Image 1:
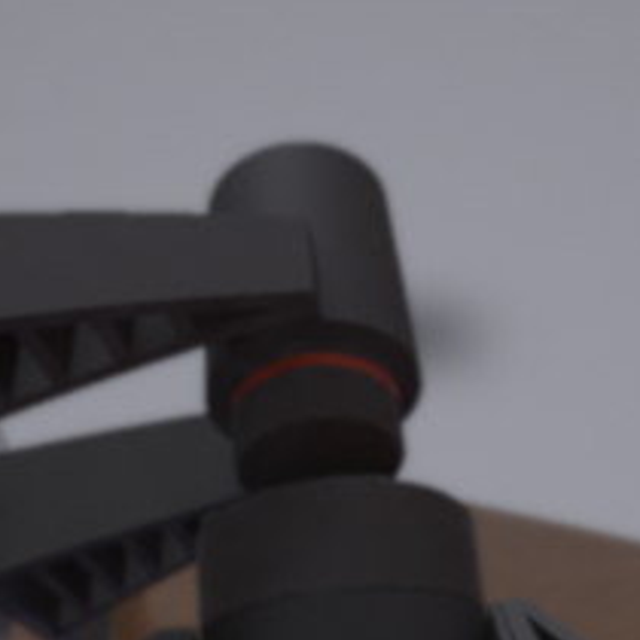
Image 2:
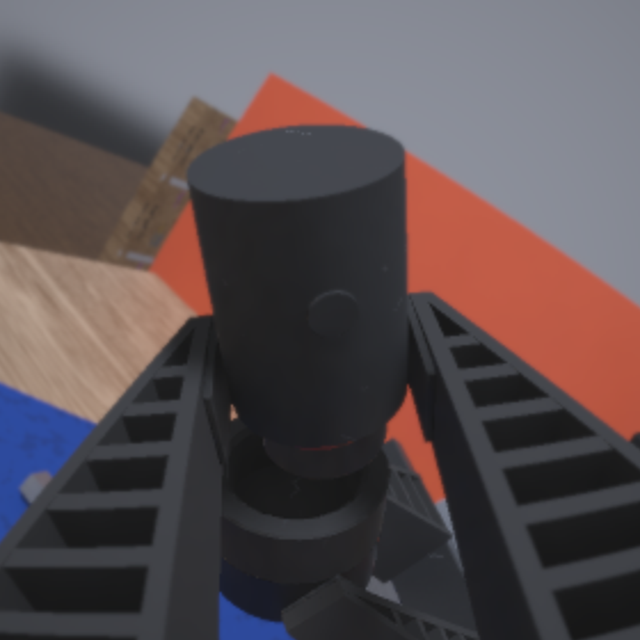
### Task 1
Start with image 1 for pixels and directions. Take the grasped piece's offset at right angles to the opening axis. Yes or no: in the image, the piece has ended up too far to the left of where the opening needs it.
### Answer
Yes
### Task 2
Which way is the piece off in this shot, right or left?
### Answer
It's off to the left.
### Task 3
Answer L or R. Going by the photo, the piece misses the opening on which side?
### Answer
L
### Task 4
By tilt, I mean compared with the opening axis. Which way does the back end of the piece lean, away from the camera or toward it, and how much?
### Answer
Away from the camera, 8 degrees.
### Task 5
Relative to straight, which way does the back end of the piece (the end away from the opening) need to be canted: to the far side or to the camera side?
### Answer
Camera side
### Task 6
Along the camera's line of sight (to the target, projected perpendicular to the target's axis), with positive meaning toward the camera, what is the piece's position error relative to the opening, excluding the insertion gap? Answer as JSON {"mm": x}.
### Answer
{"mm": 4.4}
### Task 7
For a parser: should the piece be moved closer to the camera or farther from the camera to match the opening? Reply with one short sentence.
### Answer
It should be moved farther from the camera.
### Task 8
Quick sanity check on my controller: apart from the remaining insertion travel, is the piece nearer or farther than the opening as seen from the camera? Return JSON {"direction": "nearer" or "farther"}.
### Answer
{"direction": "nearer"}
